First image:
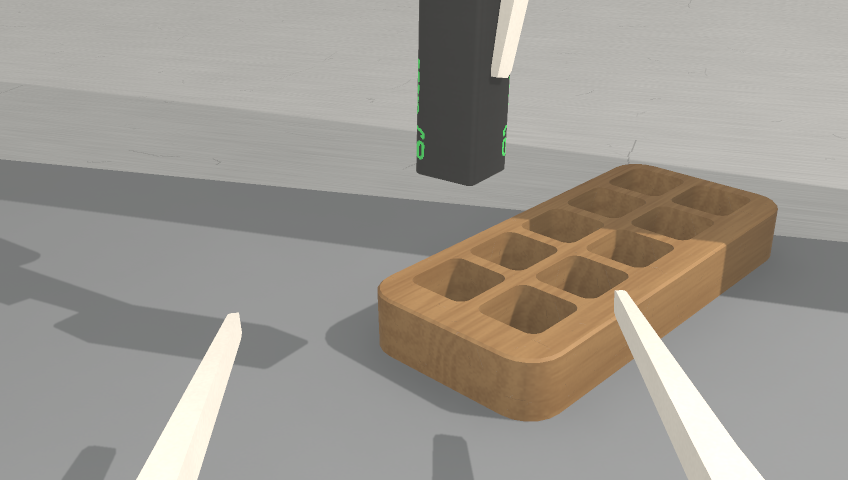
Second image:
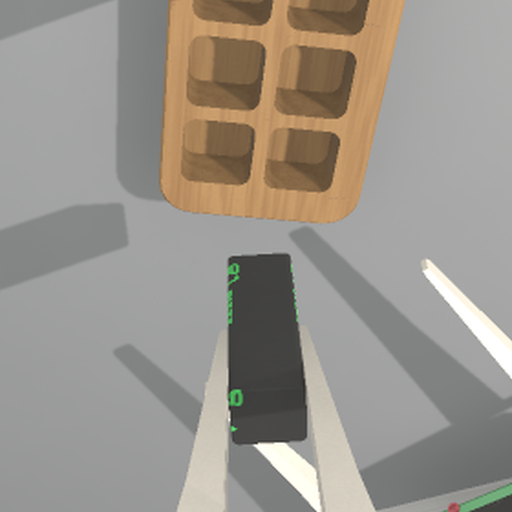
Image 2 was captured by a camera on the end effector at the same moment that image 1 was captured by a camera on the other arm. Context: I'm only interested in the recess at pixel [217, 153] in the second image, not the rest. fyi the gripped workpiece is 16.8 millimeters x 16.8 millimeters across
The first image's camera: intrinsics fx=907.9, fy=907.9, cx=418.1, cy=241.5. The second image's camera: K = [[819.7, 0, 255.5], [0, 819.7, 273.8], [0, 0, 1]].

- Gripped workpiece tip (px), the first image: [460, 171]
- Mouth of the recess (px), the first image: [458, 278]
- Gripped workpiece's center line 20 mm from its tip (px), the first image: [463, 91]
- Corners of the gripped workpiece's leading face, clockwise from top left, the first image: [415, 173], [450, 157], [504, 169], [471, 186]
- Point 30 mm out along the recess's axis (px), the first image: [458, 181]
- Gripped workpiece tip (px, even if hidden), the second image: [260, 279]
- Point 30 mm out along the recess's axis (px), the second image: [215, 209]
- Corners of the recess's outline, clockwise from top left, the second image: [184, 118], [256, 124], [248, 186], [180, 180]
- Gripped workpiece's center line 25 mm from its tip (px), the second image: [263, 339]
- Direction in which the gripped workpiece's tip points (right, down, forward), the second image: [-0.03, -0.58, 0.81]
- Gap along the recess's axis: 40.4 mm
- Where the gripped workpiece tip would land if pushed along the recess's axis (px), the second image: [256, 197]
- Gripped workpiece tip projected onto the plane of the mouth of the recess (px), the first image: [460, 313]

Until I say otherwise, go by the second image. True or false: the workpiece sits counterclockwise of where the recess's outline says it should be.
True.

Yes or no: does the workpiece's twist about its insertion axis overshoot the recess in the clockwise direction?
No

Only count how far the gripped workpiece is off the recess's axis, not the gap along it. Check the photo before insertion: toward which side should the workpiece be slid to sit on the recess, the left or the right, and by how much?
The left, 11.7 mm

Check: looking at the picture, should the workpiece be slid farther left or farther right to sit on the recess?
Farther left

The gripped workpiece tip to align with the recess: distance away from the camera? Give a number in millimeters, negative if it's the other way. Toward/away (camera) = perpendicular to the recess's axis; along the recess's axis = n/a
-15.5

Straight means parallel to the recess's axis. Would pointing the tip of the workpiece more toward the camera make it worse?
No

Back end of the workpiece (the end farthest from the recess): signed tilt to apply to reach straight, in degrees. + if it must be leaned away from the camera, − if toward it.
2.8°
